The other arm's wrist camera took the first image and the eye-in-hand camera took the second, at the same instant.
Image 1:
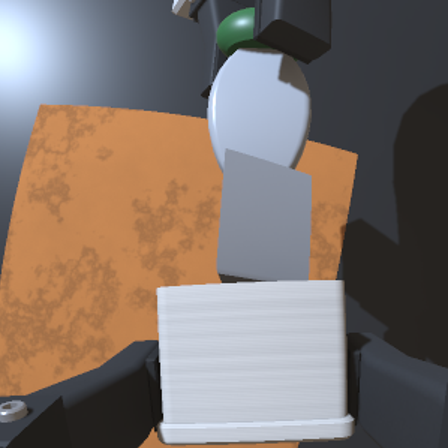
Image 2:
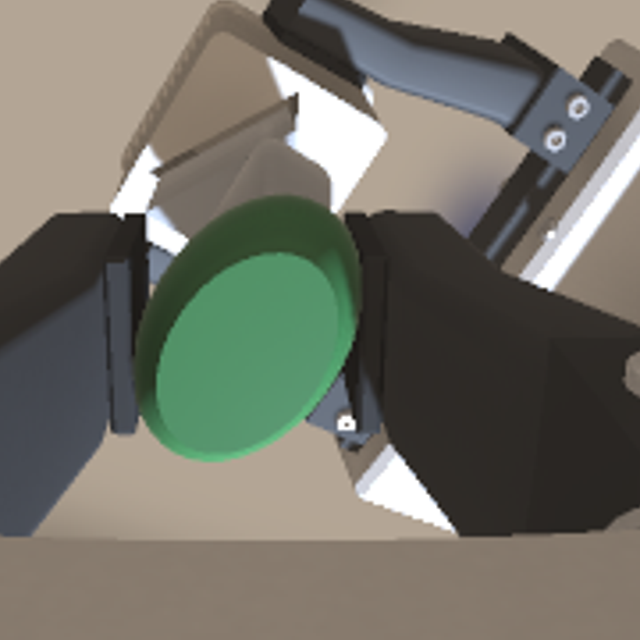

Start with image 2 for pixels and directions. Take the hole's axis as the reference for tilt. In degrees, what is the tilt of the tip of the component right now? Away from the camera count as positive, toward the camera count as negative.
+7°
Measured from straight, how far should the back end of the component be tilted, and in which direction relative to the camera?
7°, away from the camera
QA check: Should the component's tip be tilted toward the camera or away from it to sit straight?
The tip should be tilted 7° toward the camera.
